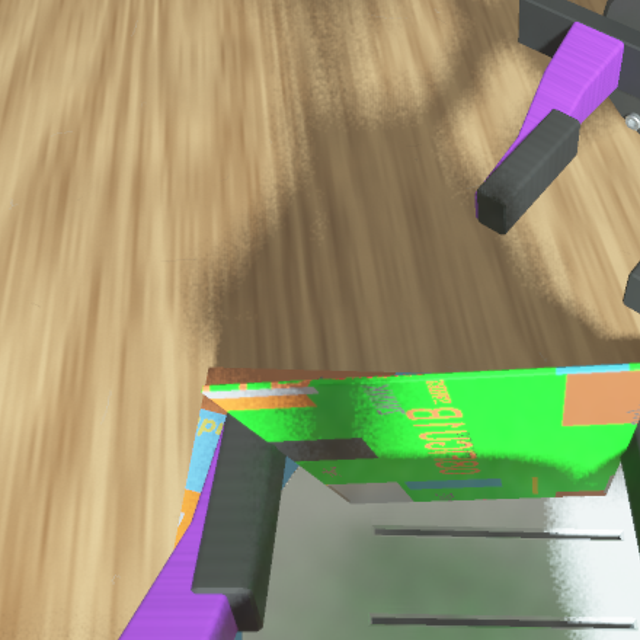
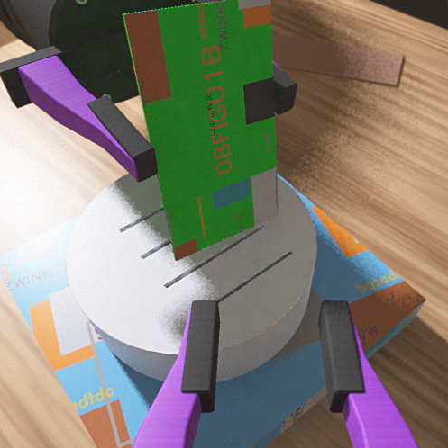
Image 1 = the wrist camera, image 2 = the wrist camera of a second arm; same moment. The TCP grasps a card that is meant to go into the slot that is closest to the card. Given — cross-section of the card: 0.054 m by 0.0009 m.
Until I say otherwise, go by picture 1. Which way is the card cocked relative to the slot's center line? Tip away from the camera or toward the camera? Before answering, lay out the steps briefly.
Tip at [476, 497]
50 mm back along its center line: [453, 445]
If it were straight, that would be at [504, 356]
The difference has a component of 87.3 px toward the camera
At about 5.14 px/mm, that's 87.3 / 5.14 = 17.0 mm
Its tail end leans asin(17.0 / 50) = 20° that way, so its tip points away from the camera
Final answer: away

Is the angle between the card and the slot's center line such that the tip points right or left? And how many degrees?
right, 5°

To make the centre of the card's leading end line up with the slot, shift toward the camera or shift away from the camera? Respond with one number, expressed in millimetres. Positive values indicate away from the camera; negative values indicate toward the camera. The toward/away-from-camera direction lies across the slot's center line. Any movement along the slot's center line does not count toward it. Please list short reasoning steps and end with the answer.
Picture 1: tip at [476, 497], slot at [498, 533]
Picture 2: tip at [230, 236], slot at [217, 254]
Let g be the gap along the axis, d the offset away from picture 1's camera, and s the offset to the right in picture 1
s ≈ -6.4 mm
In picture 1 it looks 5.7 mm out along the axis: 0.44 g + 0.9 d + 0.03 s = 5.7
In picture 2 it looks 6.9 mm out along the axis: 0.59 g - 0.78 d - 0.21 s = 6.9
Solving: g = 11.0 mm, d = 1.2 mm
Final answer: -1.2
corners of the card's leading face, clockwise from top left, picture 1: [357, 499], [598, 491], [599, 496], [357, 504]
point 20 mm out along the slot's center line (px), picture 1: [510, 490]
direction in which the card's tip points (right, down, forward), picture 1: [0.13, 0.33, 0.94]
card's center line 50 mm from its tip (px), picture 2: [216, 119]
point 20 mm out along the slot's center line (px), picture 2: [213, 226]
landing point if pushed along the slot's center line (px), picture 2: [231, 251]
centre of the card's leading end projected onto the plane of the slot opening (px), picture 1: [471, 521]

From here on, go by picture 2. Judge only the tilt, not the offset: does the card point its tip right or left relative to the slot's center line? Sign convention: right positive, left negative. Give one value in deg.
1
